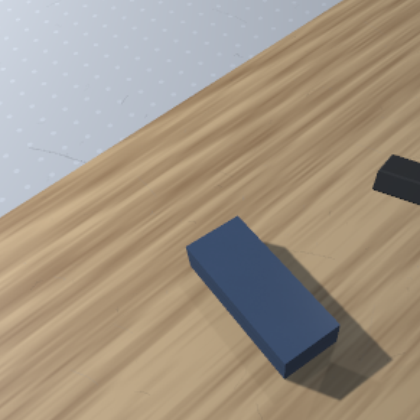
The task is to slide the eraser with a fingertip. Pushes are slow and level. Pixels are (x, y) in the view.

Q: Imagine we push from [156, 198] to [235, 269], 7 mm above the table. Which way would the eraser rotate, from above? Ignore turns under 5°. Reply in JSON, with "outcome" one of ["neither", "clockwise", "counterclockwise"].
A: {"outcome": "neither"}
